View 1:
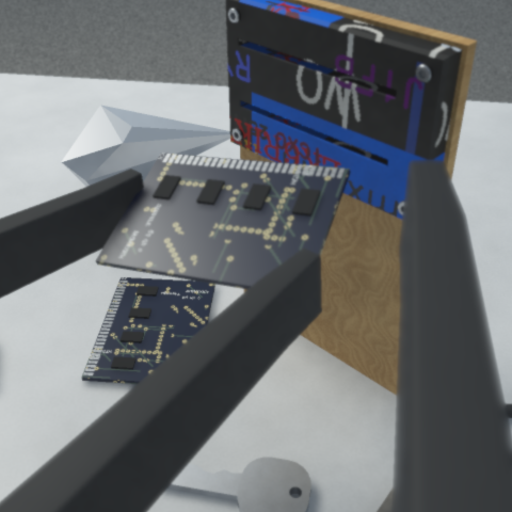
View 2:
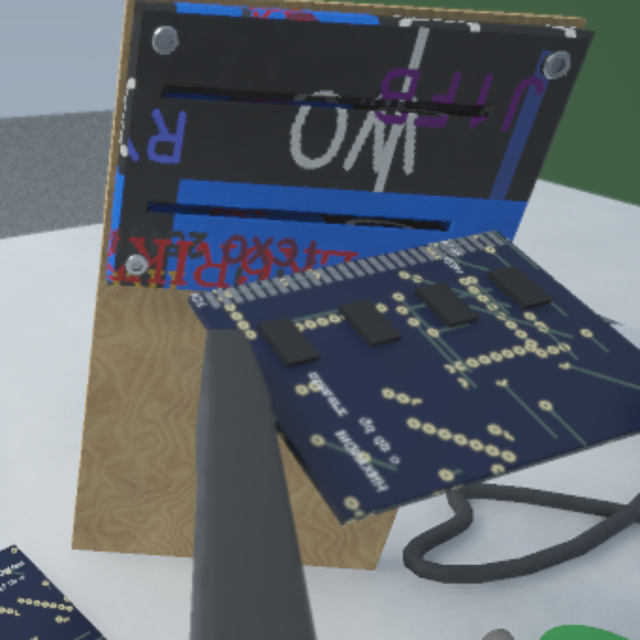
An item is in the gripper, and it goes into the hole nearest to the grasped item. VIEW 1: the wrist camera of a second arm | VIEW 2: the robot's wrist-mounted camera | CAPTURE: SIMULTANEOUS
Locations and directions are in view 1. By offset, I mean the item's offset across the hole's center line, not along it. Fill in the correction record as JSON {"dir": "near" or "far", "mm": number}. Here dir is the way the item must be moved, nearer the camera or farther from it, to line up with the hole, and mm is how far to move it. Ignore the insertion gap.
{"dir": "far", "mm": 1.6}
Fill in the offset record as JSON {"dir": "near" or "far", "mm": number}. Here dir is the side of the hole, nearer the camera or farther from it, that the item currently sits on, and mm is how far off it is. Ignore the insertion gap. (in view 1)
{"dir": "near", "mm": 1.6}
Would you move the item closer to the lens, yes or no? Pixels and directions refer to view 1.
No
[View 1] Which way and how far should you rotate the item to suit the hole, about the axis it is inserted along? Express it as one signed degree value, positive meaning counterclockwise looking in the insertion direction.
-4°
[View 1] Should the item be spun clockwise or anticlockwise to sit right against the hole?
clockwise
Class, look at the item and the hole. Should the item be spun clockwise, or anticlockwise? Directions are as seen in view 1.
clockwise
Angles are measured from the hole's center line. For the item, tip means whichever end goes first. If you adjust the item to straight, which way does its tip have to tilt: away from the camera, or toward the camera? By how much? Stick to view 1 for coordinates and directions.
Toward the camera, 7 degrees
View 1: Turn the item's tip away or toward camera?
toward
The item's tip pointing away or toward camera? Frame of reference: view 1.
away
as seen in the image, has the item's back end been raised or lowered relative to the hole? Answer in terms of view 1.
it's been lowered.
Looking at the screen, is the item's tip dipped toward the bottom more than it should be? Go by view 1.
No
